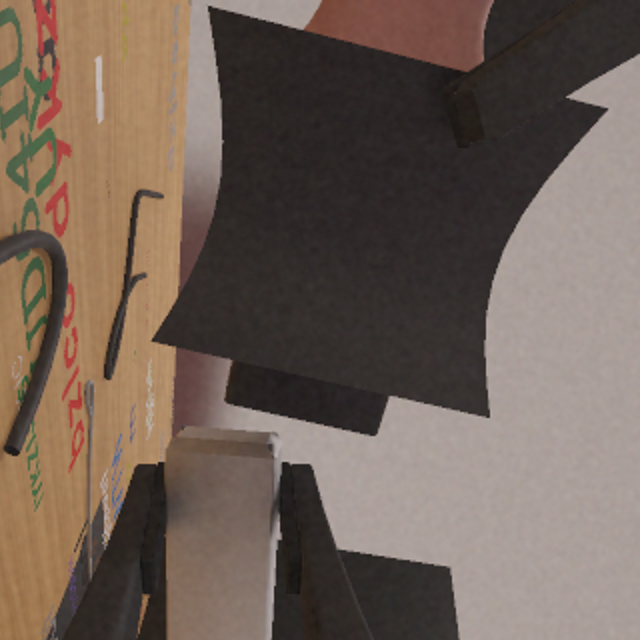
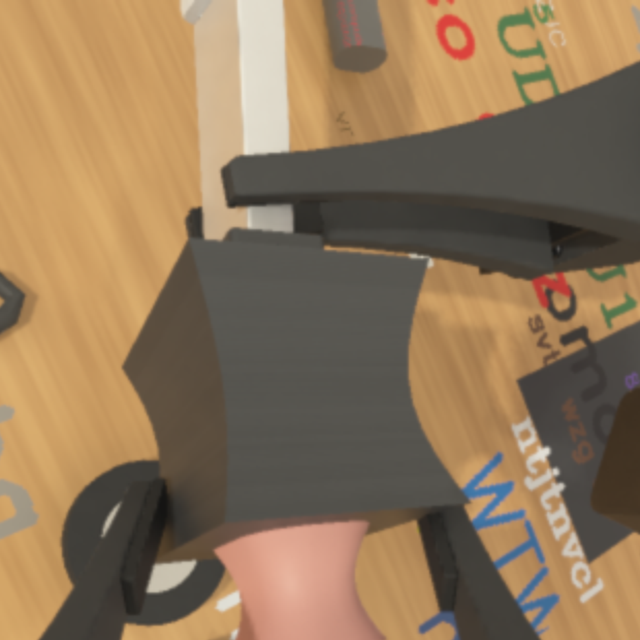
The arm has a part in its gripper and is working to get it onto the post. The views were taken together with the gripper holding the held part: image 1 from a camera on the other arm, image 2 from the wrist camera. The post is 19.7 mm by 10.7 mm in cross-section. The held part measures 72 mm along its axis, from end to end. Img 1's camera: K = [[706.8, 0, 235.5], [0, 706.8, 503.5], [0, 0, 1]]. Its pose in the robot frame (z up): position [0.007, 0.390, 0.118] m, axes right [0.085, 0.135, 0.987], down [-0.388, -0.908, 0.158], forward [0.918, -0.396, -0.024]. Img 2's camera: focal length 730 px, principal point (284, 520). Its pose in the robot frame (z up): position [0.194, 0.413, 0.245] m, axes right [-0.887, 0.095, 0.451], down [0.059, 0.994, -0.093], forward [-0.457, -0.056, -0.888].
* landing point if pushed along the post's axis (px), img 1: (297, 429)
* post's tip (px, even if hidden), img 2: (248, 267)
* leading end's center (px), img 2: (251, 267)
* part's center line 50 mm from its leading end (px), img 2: (287, 526)
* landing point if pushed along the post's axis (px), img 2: (250, 244)
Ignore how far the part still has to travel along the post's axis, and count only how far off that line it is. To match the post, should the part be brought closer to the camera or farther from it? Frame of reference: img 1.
Closer
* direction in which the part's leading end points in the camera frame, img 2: [-0.14, -0.98, 0.13]
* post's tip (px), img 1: (225, 434)
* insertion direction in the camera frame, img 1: [-0.03, 0.92, 0.39]
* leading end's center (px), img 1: (298, 406)
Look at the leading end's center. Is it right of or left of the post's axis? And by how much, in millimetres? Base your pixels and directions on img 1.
right, 13 mm
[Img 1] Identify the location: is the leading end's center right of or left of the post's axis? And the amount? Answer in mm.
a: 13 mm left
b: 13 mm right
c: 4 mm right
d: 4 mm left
b
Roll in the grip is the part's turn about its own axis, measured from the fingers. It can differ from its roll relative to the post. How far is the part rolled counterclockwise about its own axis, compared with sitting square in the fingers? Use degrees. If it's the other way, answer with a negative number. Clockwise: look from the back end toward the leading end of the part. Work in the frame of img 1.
-25
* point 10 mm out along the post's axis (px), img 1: (226, 379)
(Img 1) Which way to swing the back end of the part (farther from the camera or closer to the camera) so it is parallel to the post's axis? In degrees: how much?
farther, 1°
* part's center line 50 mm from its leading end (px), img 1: (380, 97)
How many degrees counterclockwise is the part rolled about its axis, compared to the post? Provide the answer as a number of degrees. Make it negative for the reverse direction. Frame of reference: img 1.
8
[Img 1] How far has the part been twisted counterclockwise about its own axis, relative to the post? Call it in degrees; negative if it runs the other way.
8
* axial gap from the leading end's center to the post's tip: 4 mm
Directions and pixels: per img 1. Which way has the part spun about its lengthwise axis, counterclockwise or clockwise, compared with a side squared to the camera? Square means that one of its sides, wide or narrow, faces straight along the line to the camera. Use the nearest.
counterclockwise
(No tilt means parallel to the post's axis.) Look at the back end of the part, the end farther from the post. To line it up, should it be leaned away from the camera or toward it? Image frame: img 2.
Away
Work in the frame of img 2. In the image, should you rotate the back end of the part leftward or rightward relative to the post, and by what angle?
Leftward, 5°
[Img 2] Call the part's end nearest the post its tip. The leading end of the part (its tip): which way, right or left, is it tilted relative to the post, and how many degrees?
Left, 5°
